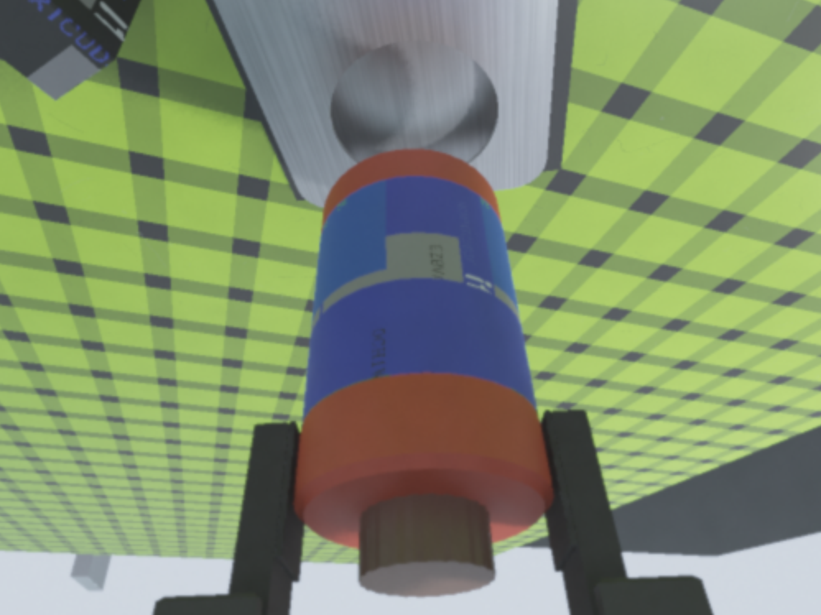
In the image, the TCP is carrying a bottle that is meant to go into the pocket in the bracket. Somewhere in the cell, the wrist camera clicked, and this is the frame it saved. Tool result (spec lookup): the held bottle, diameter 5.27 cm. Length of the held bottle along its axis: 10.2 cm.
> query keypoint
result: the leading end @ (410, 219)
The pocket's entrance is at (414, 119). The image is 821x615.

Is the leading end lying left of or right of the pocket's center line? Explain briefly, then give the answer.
Leading end at (410, 219), pocket at (414, 119)
Gap along the axis ≈ 34.0 mm
Pushed straight in, it lands at (409, 142)
Its miss has a component of 5.3 px left
Scale that way ≈ 3.06 px/mm
Offset = 5.3 / 3.06 = 1.7 mm
=> Left

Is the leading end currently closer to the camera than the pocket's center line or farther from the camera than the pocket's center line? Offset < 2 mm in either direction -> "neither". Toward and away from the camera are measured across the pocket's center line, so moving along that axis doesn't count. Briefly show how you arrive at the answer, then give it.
Leading end at (410, 219), pocket at (414, 119)
Gap along the axis ≈ 34.0 mm
Pushed straight in, it lands at (409, 142)
Its miss has a component of 22.6 px farther from the camera
Scale that way ≈ 2.48 px/mm
Offset = 22.6 / 2.48 = 9.1 mm
=> Farther

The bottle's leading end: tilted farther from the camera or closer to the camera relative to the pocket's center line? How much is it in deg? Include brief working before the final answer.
If it were straight, the bottle would be seen about 48° from end-on
It's seen about 42° from end-on
Its tail end leans 48 - 42 = 6° closer to the camera, so its leading end points farther from the camera
=> Farther, 6°

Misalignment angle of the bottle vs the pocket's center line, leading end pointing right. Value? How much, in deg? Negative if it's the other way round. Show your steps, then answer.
Leading end at (410, 219)
50 mm back along its center line: (417, 355)
If it were straight, that would be at (413, 366)
The difference has a component of 3.8 px right
At about 3.97 px/mm, that's 3.8 / 3.97 = 1.0 mm
Its tail end leans asin(1.0 / 50) = 1° that way, so its leading end points left
=> -1

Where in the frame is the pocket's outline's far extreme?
(415, 181)

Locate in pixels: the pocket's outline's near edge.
(413, 40)

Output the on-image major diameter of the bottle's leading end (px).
161 px

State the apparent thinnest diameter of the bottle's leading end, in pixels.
123 px

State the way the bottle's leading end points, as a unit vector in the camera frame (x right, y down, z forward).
[-0.03, -0.78, 0.62]
